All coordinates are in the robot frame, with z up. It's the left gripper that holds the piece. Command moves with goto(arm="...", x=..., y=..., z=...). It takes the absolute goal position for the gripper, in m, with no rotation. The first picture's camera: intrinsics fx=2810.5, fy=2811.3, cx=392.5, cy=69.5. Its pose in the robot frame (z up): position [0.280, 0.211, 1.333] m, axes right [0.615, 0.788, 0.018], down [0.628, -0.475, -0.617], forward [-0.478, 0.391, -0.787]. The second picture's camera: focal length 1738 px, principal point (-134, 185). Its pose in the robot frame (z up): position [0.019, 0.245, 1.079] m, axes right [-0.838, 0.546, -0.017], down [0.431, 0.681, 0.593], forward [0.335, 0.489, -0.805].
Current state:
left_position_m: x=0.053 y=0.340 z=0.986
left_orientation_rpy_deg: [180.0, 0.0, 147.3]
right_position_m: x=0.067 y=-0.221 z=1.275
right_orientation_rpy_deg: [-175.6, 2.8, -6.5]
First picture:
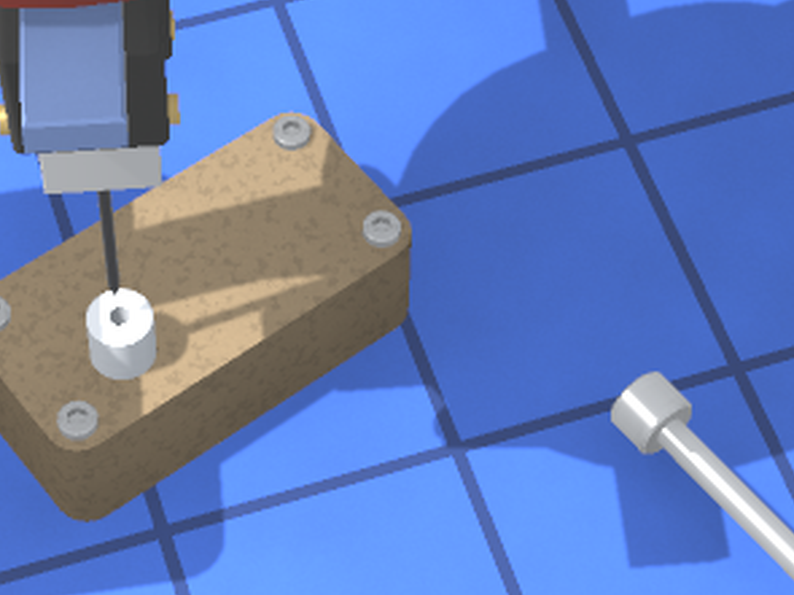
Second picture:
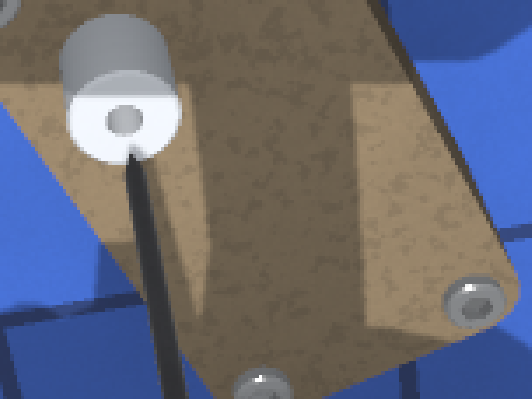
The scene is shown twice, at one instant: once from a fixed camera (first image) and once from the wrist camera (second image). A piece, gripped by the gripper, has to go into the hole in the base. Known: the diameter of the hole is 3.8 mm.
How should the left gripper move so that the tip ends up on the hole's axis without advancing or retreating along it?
goto(arm="left", x=0.053, y=0.340, z=0.986)
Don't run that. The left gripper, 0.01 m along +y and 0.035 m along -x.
goto(arm="left", x=0.018, y=0.350, z=0.986)
